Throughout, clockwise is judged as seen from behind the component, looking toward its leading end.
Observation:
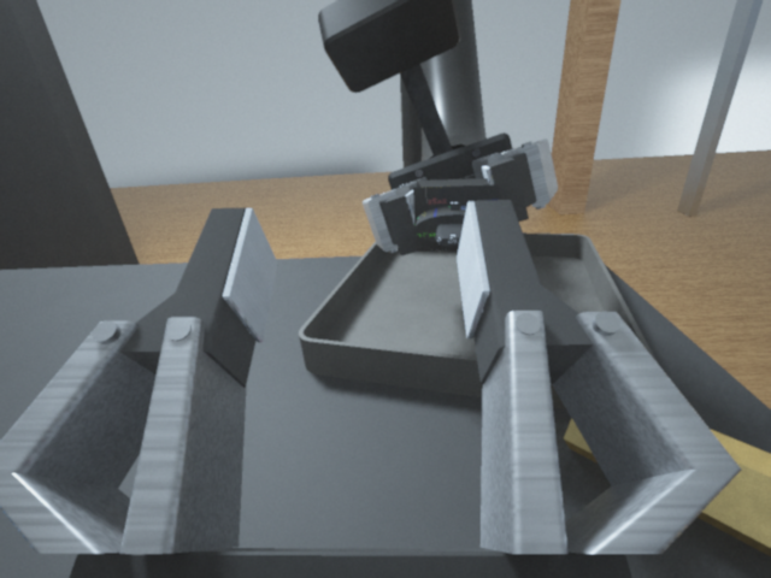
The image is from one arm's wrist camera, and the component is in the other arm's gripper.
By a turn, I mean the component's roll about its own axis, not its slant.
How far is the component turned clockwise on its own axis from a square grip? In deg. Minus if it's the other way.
-16
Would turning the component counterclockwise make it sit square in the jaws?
No
